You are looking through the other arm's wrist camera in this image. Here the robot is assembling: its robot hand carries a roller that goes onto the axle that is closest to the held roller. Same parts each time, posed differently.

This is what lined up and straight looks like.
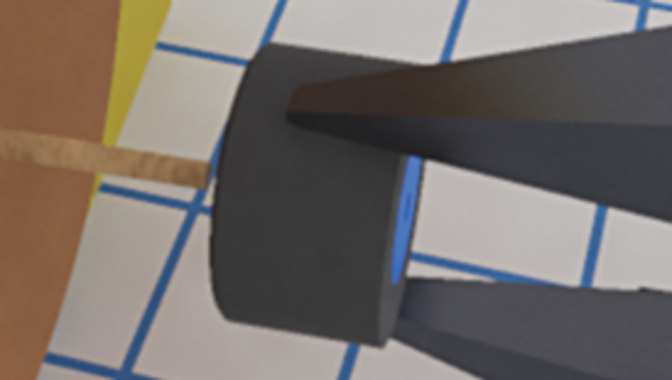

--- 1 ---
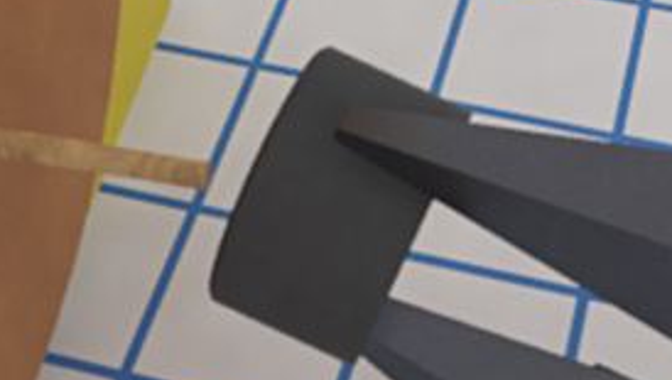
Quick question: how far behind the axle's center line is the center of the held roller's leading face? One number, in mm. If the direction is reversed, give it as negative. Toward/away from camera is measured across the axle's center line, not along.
1.6
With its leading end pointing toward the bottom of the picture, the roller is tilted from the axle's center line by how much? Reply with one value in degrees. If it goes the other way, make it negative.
-16
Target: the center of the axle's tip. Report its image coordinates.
(208, 176)
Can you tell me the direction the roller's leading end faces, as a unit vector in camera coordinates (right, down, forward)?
[-0.91, -0.42, 0.02]

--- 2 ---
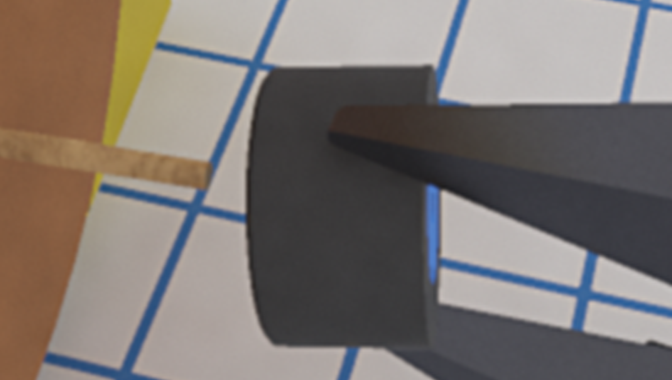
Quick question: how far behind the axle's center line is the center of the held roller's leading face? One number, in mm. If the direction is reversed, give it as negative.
2.3
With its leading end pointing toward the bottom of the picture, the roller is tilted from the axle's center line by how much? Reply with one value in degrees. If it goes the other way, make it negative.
9
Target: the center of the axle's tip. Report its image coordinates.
(208, 176)
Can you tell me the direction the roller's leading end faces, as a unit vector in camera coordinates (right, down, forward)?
[-0.99, -0.01, 0.12]

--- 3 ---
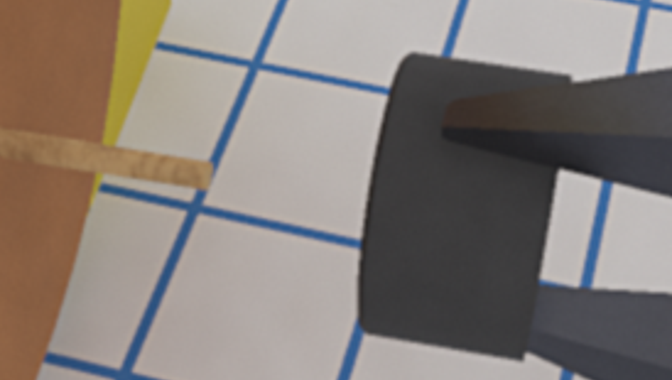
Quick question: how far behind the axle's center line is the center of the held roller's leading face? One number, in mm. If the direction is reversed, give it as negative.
0.8
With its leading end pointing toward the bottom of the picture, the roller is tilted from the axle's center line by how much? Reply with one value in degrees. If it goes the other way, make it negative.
0
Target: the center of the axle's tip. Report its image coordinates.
(208, 176)
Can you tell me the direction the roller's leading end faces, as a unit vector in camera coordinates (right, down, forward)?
[-0.98, -0.17, 0.12]

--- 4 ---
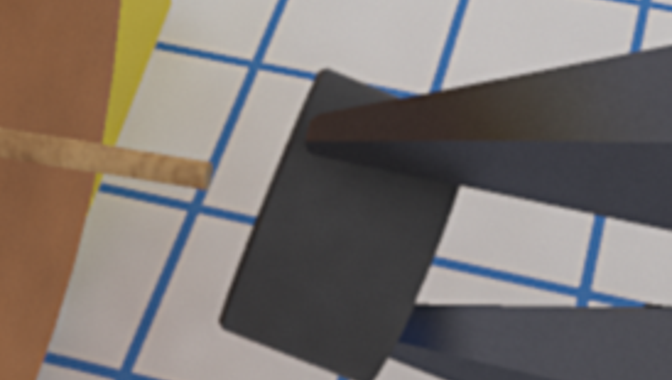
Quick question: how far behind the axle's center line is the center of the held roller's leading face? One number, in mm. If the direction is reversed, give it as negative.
0.5
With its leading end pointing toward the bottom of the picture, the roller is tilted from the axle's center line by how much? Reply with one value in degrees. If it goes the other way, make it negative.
-13
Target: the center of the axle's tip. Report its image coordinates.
(208, 176)
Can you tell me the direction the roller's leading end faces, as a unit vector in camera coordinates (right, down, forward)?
[-0.93, -0.37, -0.07]

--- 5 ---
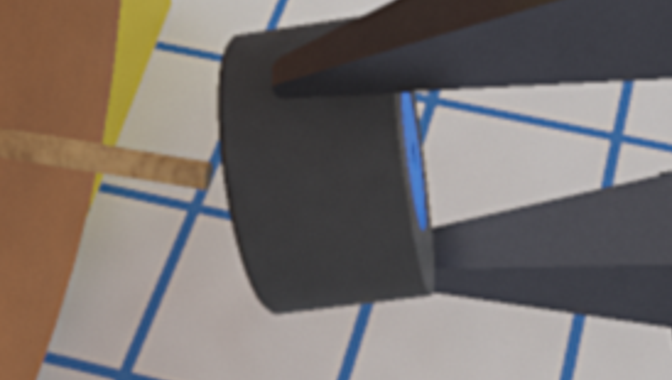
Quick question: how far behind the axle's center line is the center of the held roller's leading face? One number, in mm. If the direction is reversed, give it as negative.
0.7
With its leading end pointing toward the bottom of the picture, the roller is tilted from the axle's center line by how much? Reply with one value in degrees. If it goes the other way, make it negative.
17
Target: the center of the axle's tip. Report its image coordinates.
(208, 176)
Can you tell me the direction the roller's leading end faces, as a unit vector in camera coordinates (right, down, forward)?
[-0.98, 0.12, 0.14]

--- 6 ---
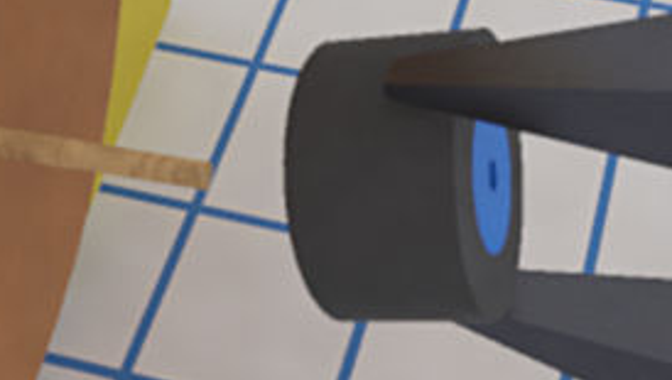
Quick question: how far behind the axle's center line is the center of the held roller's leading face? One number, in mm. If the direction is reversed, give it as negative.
2.8
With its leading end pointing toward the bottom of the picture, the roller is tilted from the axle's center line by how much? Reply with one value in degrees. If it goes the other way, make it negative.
11
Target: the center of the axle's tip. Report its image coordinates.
(208, 176)
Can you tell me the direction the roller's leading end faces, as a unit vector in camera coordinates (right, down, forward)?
[-0.94, 0.01, 0.34]

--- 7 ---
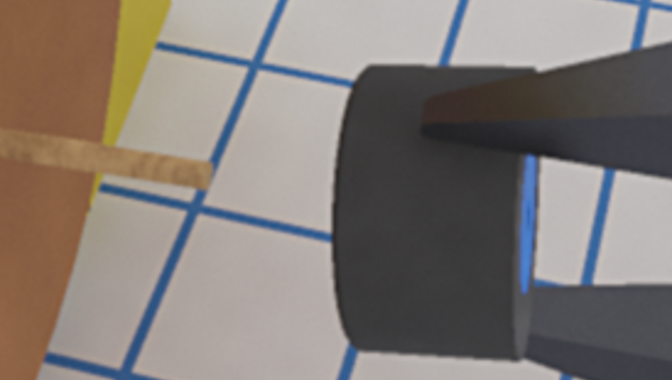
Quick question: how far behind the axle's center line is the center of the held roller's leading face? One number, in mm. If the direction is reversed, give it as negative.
-0.7
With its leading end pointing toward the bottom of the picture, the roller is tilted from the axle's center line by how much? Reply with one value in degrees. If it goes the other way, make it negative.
7
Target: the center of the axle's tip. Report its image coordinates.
(208, 176)
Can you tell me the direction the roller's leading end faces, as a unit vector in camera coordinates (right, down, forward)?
[-0.98, -0.05, 0.21]
